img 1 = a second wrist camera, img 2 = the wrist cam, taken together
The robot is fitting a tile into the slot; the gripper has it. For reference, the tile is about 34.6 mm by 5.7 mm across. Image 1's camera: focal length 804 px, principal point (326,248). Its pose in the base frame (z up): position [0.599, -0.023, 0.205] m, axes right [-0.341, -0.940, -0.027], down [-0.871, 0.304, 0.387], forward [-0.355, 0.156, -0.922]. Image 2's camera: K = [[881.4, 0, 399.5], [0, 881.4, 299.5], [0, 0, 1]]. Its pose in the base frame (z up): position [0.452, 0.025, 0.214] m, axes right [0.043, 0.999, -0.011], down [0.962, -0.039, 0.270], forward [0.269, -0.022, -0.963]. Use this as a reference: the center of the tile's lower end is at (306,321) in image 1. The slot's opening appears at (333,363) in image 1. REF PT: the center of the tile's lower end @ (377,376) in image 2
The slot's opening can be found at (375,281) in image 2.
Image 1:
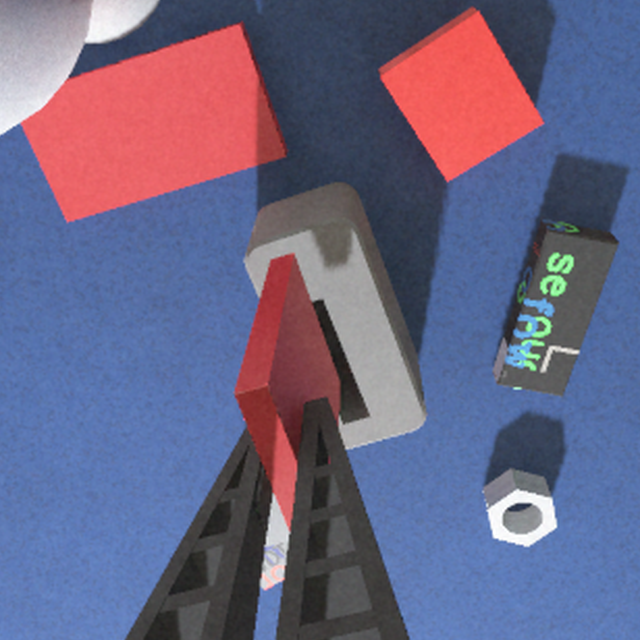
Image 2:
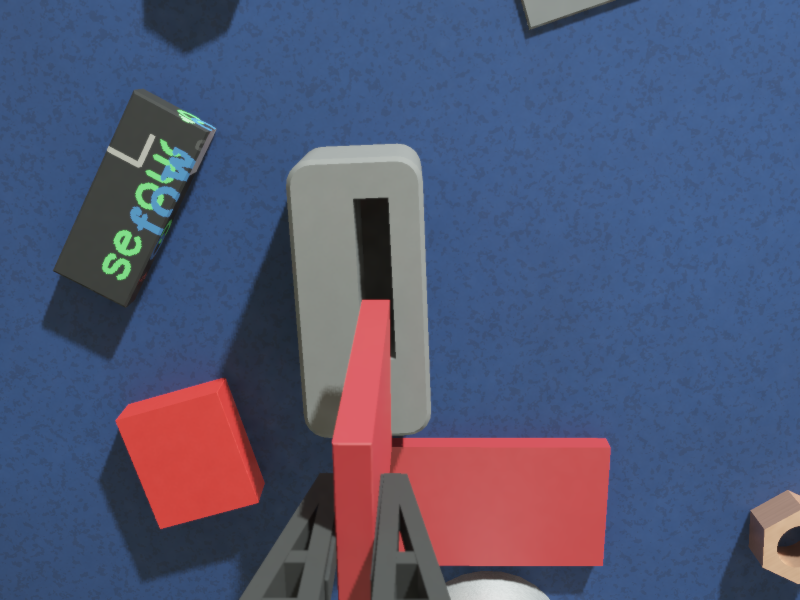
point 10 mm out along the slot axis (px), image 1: (332,385)
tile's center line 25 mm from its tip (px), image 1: (299,372)
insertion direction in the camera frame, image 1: [0.03, -0.39, 0.92]
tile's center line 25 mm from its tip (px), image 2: (370,430)
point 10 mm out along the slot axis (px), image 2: (373,293)
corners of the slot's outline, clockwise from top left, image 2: (352,198), (388,197), (396,359), (362,360)
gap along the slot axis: 10 mm
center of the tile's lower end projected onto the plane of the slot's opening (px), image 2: (378,360)
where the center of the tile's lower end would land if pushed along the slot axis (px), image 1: (308,302)
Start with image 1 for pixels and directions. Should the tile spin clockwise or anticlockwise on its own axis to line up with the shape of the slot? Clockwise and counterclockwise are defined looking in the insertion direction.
anticlockwise
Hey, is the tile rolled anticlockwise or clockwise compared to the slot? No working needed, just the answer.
clockwise
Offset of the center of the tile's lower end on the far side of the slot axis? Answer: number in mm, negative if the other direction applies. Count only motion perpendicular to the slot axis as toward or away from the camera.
-17
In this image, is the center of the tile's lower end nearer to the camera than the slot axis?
yes
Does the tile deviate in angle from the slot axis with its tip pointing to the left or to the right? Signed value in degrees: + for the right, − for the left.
0
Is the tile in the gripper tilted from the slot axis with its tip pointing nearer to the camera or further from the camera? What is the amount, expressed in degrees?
further, 4°
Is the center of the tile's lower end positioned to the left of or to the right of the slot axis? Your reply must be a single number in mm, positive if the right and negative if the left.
-7
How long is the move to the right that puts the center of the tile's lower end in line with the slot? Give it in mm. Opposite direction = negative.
7
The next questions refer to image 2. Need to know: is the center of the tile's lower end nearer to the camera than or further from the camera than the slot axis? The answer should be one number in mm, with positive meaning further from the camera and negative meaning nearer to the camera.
18
